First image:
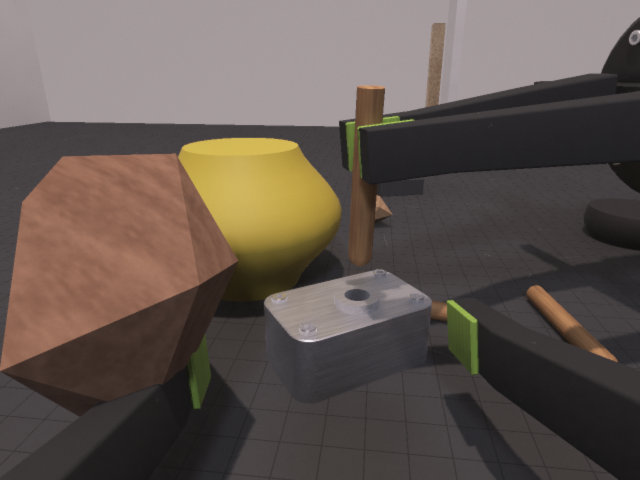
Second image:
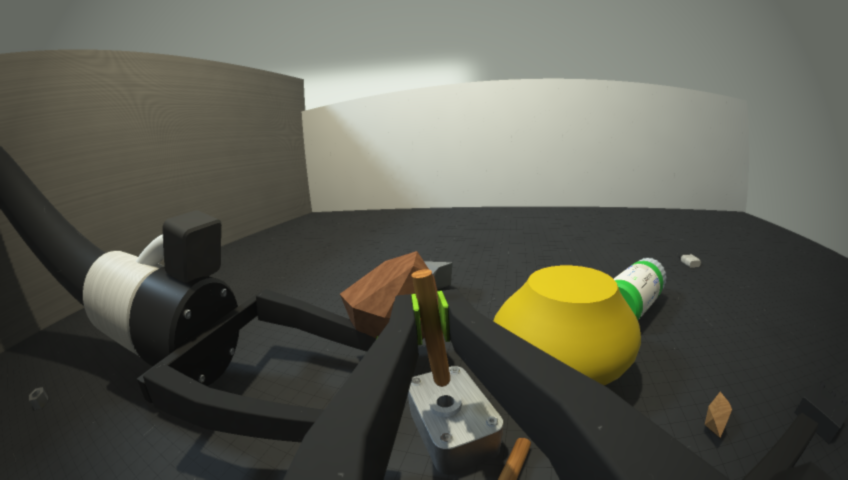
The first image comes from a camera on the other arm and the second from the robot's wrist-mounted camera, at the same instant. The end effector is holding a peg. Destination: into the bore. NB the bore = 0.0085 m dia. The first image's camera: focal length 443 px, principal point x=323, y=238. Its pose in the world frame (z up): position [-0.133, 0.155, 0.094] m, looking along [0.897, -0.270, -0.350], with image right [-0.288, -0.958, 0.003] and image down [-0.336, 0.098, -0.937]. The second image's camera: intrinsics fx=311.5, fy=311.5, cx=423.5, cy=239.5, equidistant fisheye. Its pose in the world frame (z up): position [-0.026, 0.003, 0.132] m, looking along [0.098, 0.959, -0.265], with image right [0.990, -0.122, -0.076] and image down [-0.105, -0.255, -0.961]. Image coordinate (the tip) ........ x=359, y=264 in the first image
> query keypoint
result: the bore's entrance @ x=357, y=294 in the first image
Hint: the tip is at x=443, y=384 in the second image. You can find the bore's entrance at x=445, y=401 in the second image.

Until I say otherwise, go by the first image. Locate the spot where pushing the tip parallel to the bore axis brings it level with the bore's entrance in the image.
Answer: x=358, y=295

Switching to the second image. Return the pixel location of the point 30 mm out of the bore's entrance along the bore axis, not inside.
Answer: x=442, y=350

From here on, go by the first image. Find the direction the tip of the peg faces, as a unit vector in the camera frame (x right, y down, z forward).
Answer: [-0.02, 0.90, 0.44]

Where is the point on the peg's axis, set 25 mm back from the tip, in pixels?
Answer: x=364, y=190

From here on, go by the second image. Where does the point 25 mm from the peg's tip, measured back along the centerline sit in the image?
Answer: x=434, y=339

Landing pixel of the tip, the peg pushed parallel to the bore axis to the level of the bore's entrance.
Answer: x=444, y=401

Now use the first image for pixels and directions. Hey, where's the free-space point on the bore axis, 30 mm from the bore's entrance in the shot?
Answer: x=360, y=207

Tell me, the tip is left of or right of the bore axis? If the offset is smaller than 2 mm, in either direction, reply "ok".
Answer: ok
